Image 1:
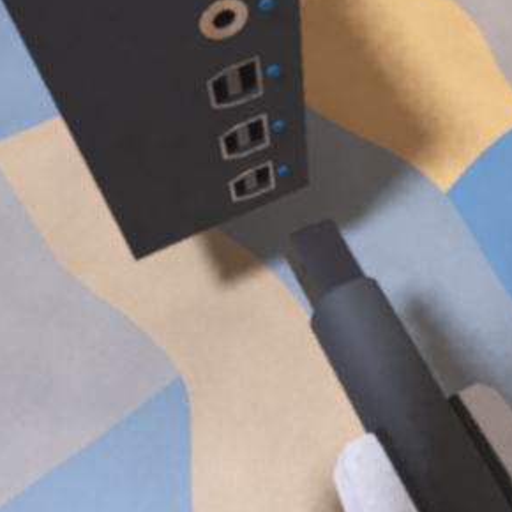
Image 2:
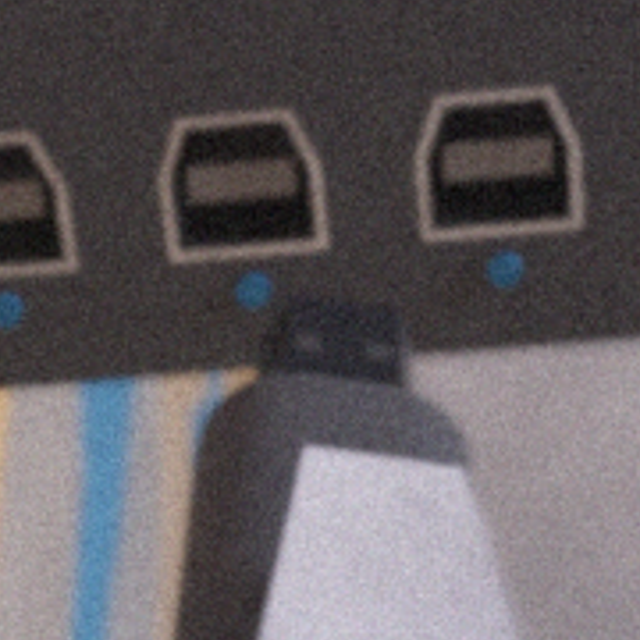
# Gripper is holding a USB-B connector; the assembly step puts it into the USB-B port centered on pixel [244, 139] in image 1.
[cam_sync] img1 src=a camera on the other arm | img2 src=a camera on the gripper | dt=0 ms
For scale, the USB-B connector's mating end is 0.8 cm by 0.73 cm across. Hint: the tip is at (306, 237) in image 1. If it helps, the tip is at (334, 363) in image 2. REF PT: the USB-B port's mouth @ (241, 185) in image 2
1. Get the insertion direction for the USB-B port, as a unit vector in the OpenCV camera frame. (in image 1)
[-0.46, -0.76, 0.47]
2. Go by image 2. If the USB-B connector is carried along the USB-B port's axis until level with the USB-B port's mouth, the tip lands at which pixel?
(340, 173)
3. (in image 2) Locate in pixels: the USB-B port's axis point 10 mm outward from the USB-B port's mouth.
(233, 252)
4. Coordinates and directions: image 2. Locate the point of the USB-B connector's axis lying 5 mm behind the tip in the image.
(333, 406)
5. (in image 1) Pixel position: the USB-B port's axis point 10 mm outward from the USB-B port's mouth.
(267, 180)
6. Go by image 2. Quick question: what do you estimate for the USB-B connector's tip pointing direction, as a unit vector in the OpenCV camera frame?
[0.03, -0.55, 0.84]
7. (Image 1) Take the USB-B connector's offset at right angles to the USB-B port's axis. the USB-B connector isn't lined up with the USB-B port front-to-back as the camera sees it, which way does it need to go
back, away from the camera
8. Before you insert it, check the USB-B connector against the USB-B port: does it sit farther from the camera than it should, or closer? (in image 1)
Closer
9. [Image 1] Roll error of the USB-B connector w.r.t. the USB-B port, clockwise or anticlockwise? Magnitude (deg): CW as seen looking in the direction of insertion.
14 degrees clockwise
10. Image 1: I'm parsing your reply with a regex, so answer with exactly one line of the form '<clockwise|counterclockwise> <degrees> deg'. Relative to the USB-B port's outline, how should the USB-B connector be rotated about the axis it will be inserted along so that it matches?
counterclockwise 14 deg
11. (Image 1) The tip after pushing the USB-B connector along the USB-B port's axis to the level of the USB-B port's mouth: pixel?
(240, 119)
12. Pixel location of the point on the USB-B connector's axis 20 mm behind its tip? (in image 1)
(366, 346)
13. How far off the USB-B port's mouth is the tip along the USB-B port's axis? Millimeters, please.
26.0 mm
